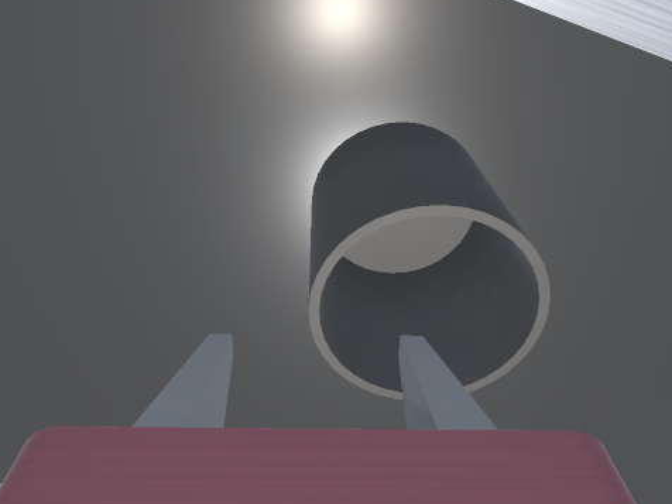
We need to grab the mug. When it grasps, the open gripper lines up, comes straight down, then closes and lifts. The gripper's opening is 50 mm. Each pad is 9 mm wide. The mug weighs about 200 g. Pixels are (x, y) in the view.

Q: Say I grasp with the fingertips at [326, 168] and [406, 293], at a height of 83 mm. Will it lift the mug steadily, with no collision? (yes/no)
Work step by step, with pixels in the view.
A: Way in: clear.
Between the pads: nothing. They close 3 mm short of it.
Answer: no
